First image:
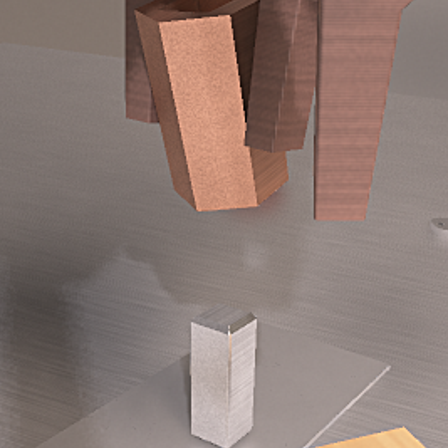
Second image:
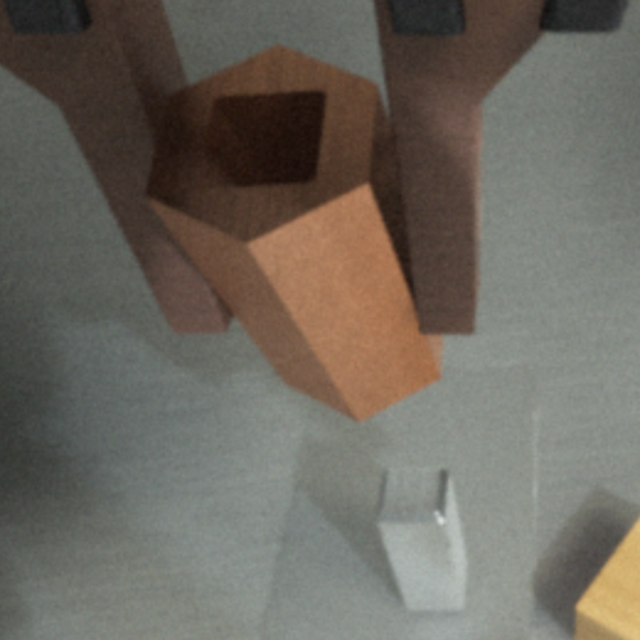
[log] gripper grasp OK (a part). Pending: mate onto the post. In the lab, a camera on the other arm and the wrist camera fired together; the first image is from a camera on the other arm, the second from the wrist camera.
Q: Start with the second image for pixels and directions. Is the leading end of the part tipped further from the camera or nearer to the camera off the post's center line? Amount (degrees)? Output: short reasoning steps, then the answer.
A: Leading end at (366, 342)
30 mm back along its center line: (298, 208)
If it were straight, that would be at (318, 167)
The difference has a component of 29.7 px nearer to the camera
At about 4.73 px/mm, that's 29.7 / 4.73 = 6.3 mm
Its upper end leans asin(6.3 / 30) = 12° that way, so its leading end points further from the camera
Answer: further, 12°

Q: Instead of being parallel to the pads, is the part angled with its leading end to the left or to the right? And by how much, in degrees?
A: right, 4°

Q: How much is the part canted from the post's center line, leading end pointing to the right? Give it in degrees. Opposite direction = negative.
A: +7

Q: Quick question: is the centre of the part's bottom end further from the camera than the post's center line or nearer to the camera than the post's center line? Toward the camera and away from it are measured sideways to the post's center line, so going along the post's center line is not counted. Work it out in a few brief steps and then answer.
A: The second image: leading end at (366, 342), post at (411, 490)
The first image: leading end at (231, 185), post at (224, 314)
Let g be the gap along the axis, d the offset away from the second image's camera, and s the offset to the right in the second image
s ≈ -0.8 mm
In the second image it looks 24.1 mm out along the axis: 0.6 g + 0.8 d = 24.1
In the first image it looks 31.0 mm out along the axis: 0.9 g + 0.41 d - 0.13 s = 31.0
Solving: g = 31.3 mm, d = 6.7 mm
Answer: further
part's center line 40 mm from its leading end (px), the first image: (201, 7)
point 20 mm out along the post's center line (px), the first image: (225, 239)
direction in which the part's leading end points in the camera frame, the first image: [0.10, 0.75, 0.65]
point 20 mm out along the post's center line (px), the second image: (392, 419)
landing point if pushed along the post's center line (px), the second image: (400, 463)
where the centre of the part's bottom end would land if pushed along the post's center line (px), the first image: (228, 303)

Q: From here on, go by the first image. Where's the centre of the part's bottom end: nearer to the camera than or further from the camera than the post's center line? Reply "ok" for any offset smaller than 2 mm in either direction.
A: further

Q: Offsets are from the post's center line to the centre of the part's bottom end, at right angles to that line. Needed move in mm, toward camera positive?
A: 6.7 mm
